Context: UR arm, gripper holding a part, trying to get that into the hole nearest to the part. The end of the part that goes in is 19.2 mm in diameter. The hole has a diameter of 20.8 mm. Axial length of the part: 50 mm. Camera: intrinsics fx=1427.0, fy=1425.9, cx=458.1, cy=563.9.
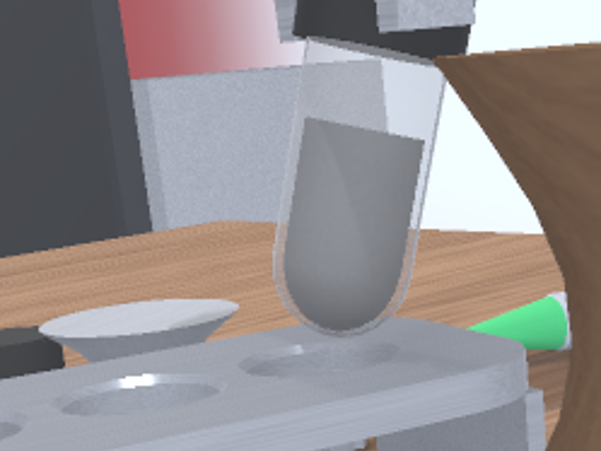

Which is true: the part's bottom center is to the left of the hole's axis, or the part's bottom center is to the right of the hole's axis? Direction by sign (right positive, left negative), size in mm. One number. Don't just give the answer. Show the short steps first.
Bottom at [330, 334], hole at [319, 357]
Gap along the axis ≈ 3.4 mm
Pushed straight in, it lands at [333, 358]
Its miss has a component of 13.8 px right
Scale that way ≈ 7.13 px/mm
Offset = 13.8 / 7.13 = 1.9 mm
Answer: 1.9
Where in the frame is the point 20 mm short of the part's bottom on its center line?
[355, 188]
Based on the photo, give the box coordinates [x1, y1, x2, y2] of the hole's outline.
[245, 342, 392, 374]
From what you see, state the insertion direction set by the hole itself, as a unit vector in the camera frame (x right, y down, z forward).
[0.08, 0.94, 0.34]
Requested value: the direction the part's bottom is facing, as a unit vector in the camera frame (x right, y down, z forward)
[-0.19, 0.94, 0.27]
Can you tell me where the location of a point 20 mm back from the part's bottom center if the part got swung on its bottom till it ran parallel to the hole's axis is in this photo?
[314, 187]
